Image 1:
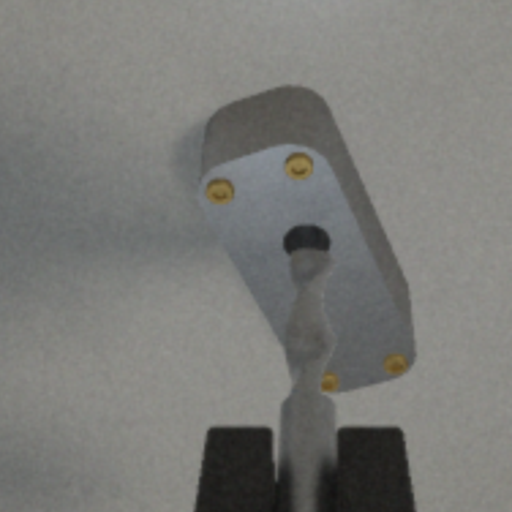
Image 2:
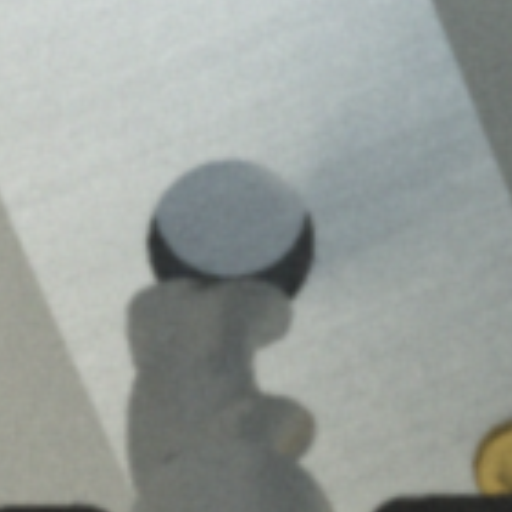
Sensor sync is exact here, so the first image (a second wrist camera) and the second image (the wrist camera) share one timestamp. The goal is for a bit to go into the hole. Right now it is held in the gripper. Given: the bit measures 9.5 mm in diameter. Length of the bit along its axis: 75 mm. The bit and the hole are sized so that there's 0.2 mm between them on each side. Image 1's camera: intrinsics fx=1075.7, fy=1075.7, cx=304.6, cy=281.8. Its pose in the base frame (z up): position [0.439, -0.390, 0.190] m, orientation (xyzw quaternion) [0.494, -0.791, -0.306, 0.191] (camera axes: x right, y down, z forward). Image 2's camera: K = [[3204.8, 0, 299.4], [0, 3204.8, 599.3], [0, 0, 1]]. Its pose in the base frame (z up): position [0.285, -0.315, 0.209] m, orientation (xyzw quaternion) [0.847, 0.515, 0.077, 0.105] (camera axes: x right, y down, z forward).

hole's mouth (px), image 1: (306, 242)
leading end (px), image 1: (313, 257)
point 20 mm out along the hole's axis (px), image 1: (306, 310)
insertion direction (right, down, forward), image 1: [0.00, -0.67, 0.74]
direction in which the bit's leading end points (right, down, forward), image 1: [0.03, -0.62, 0.78]
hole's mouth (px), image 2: (231, 243)
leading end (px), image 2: (209, 316)
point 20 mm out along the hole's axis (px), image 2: (231, 300)
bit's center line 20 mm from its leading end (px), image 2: (218, 409)
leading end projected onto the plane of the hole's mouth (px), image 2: (209, 292)
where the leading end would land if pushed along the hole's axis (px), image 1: (313, 232)

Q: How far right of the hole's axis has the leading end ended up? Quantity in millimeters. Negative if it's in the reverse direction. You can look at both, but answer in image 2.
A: -1

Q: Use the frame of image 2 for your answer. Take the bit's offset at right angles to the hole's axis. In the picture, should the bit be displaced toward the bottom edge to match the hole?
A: No

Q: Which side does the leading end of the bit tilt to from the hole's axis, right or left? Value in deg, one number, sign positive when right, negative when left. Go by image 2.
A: -2

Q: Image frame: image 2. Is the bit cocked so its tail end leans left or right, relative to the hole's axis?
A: right

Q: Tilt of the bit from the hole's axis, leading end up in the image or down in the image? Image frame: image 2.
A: up

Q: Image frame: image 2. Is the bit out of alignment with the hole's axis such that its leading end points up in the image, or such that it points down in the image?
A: up
